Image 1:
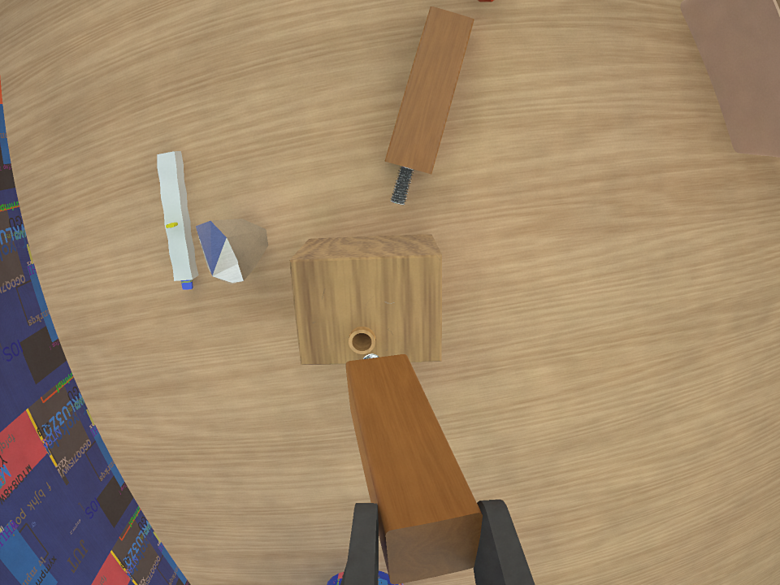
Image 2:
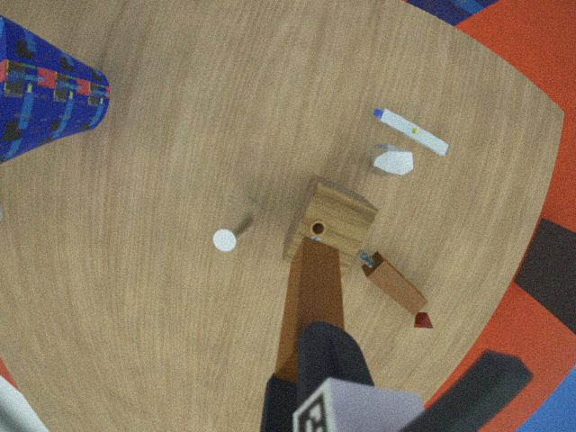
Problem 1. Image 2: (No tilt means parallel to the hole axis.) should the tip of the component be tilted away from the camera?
yes
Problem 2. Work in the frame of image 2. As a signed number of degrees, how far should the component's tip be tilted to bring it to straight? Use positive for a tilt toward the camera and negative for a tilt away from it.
-8°
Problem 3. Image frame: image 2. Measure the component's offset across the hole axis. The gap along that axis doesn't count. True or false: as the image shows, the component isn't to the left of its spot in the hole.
False
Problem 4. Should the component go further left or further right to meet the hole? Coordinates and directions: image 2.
right
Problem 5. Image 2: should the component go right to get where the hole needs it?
yes
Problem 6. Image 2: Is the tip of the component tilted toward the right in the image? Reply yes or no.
yes
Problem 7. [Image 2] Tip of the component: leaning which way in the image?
Right
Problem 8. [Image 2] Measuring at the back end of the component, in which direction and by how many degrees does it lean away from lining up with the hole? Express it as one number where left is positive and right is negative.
+7°
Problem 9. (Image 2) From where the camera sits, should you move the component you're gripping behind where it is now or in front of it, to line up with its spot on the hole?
In front
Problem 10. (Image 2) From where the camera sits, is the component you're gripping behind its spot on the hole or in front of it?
Behind
